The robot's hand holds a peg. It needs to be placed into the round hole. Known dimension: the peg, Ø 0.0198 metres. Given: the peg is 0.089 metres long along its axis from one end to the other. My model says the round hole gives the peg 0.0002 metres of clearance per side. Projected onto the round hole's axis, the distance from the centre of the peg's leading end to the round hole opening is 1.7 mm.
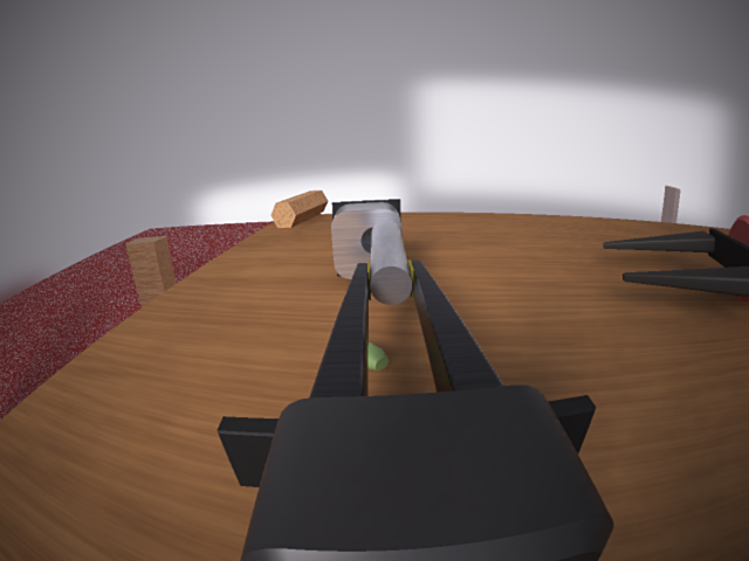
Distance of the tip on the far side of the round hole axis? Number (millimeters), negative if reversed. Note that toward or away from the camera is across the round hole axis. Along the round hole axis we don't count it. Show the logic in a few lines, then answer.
Tip at [386, 233], round hole at [375, 240]
Gap along the axis ≈ 1.7 mm
Pushed straight in, it lands at [386, 232]
Its miss has a component of 7.3 px nearer to the camera
Scale that way ≈ 1.38 px/mm
Offset = 7.3 / 1.38 = 5.3 mm
Final answer: -5.3

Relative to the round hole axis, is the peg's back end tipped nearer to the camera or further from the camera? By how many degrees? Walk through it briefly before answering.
Tip at [386, 233]
50 mm back along its center line: [388, 257]
If it were straight, that would be at [389, 255]
The difference has a component of 1.9 px further from the camera
At about 1.68 px/mm, that's 1.9 / 1.68 = 1.1 mm
Its back end leans asin(1.1 / 50) = 1° that way, so its tip points nearer to the camera
Final answer: further, 1°

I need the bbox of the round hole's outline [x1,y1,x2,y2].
[361, 226, 389, 254]

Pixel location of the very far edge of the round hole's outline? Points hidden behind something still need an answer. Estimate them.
[376, 254]

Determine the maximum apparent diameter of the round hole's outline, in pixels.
29 px

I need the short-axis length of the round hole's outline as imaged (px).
27 px

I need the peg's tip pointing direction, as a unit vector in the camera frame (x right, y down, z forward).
[0.00, -0.39, 0.92]

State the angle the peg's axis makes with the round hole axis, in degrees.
1°
